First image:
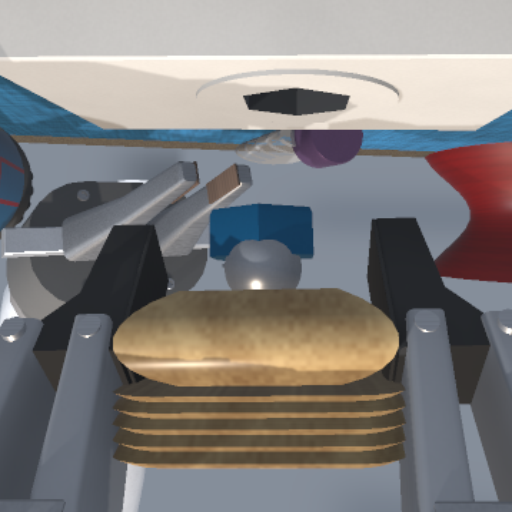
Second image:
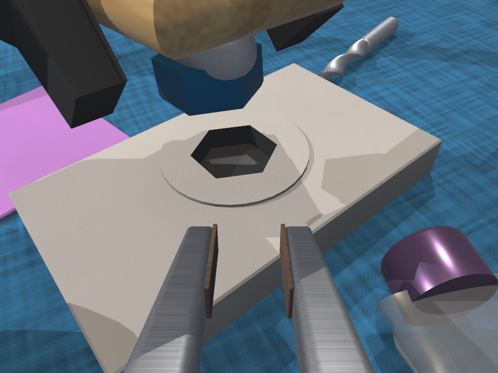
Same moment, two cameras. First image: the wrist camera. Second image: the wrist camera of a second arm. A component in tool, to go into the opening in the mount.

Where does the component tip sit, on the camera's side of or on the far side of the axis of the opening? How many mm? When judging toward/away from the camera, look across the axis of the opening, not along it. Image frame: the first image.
Far side, 4.1 mm
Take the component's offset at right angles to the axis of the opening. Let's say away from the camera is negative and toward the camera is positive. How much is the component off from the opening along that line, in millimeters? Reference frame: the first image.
-4.1 mm
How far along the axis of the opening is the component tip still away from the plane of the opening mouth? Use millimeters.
26.2 mm
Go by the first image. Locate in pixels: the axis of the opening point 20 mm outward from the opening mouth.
(295, 185)
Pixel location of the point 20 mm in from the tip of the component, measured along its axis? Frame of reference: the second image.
(201, 12)
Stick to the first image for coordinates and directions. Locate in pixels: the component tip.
(262, 212)
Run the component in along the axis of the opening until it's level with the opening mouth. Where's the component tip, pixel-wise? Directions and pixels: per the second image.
(220, 166)
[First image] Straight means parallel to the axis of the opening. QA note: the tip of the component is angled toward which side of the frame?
Left
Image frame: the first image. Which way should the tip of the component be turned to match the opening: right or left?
Right
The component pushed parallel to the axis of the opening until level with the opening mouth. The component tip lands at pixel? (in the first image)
(264, 106)
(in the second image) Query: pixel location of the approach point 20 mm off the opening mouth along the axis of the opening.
(229, 96)
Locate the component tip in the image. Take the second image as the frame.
(212, 92)
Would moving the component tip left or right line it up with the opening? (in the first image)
Right
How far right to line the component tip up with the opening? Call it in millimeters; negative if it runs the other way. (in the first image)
7.8
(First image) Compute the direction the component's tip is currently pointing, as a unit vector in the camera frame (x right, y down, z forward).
[-0.02, -0.97, 0.22]
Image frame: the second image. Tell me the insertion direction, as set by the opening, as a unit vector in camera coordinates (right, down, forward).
[0.04, 0.71, 0.70]
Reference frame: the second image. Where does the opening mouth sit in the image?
(234, 149)
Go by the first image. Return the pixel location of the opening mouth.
(296, 103)
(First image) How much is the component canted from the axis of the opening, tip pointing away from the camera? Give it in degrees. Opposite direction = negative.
7
